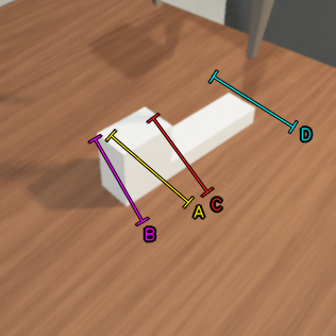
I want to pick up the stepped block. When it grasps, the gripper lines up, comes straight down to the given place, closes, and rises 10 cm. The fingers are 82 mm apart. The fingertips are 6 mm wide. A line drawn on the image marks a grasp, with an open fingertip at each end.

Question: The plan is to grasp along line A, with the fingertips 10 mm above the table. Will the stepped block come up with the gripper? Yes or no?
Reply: Yes
